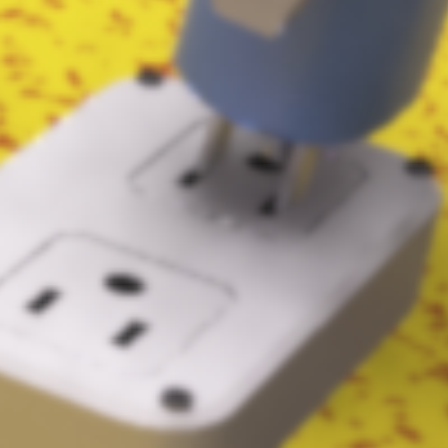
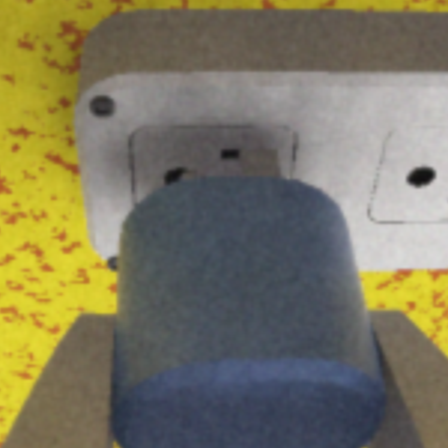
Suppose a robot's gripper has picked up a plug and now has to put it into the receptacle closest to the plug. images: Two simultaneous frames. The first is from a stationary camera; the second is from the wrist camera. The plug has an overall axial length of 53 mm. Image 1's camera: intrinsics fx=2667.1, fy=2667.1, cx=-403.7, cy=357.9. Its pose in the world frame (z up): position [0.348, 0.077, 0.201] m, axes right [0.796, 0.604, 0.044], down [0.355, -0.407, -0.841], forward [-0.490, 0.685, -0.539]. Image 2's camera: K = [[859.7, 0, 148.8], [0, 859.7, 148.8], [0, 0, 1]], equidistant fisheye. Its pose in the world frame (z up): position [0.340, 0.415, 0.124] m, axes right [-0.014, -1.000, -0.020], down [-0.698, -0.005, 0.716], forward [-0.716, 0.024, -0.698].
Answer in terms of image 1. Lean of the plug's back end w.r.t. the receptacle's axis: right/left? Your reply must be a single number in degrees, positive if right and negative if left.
5
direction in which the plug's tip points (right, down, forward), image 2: [0.00, -0.64, 0.77]
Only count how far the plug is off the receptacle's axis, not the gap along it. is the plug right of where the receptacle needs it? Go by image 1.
yes
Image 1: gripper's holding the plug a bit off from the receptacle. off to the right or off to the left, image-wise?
to the right
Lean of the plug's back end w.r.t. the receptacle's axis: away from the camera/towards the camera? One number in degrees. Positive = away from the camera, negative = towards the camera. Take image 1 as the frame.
-3
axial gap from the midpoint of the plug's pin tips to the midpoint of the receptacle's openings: 2.8 mm
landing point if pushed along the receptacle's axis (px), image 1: [260, 190]
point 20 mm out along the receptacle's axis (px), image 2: [215, 267]
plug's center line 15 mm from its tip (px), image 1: [293, 83]
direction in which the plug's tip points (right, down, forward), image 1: [-0.12, 0.79, 0.60]
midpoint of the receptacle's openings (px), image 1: [248, 177]
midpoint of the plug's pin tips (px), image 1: [264, 173]
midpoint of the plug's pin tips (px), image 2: [226, 178]
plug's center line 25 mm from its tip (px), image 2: [237, 285]
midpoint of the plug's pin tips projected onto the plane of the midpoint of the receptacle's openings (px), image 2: [225, 167]
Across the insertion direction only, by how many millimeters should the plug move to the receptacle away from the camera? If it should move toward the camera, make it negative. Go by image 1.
+3.2 mm
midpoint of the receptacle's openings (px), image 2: [212, 178]
